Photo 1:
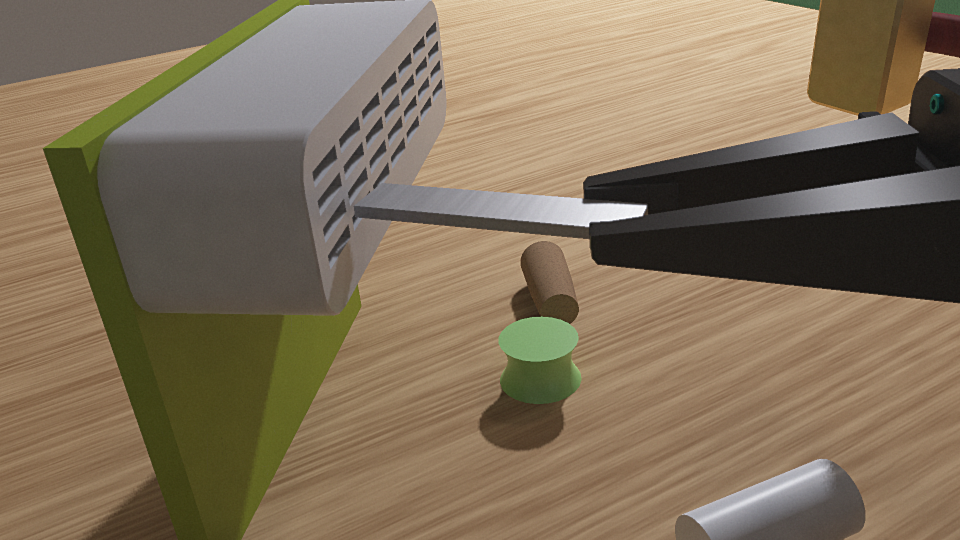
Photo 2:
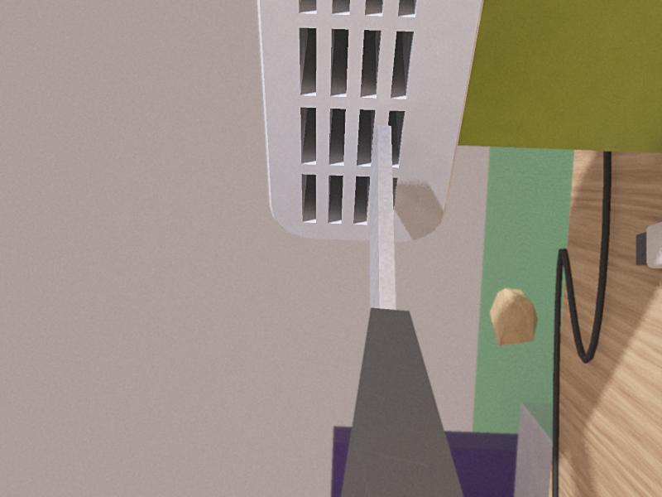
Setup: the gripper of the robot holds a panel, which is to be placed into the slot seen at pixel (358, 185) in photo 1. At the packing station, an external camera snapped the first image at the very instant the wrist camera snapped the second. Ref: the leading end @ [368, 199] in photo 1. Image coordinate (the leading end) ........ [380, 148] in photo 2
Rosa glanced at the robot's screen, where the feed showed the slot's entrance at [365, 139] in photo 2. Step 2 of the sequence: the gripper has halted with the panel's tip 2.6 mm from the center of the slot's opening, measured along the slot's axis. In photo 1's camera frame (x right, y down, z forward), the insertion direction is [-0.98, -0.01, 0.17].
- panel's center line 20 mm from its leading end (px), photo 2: [380, 210]
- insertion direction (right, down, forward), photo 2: [0.04, -0.71, 0.71]

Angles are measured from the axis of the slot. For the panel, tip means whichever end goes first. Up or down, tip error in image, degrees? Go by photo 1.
Up 5°

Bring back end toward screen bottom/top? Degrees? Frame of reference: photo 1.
Toward screen top, 5°
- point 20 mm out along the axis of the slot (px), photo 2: [365, 188]

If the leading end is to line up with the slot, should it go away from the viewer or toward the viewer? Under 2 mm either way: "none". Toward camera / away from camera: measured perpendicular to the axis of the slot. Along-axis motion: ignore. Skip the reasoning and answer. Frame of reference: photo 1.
none

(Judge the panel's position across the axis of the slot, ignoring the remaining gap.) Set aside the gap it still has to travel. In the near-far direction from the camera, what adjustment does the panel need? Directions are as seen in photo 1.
Move it nearer the camera.

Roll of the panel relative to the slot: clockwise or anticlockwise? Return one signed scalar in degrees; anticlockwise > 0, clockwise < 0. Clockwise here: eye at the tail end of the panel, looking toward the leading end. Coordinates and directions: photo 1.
-3

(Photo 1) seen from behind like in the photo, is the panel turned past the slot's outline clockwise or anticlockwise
clockwise
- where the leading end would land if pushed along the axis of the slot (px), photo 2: [379, 142]
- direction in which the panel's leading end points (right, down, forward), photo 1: [-0.94, -0.10, 0.32]
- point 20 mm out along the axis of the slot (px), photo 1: [429, 184]
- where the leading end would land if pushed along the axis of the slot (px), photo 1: [359, 199]

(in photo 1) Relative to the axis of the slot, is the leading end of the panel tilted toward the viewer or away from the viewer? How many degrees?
9° away

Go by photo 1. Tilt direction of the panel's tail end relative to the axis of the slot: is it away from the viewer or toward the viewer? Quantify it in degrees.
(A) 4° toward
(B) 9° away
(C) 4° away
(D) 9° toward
D

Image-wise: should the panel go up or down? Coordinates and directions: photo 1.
Up

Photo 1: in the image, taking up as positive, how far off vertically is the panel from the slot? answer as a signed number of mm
-3.9 mm
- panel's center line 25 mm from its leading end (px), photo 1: [453, 206]
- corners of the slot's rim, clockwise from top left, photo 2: [359, 109], [375, 109], [371, 166], [356, 166]

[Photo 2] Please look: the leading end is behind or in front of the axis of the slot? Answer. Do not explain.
behind

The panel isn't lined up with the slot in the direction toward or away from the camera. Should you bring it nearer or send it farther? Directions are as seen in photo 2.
Nearer
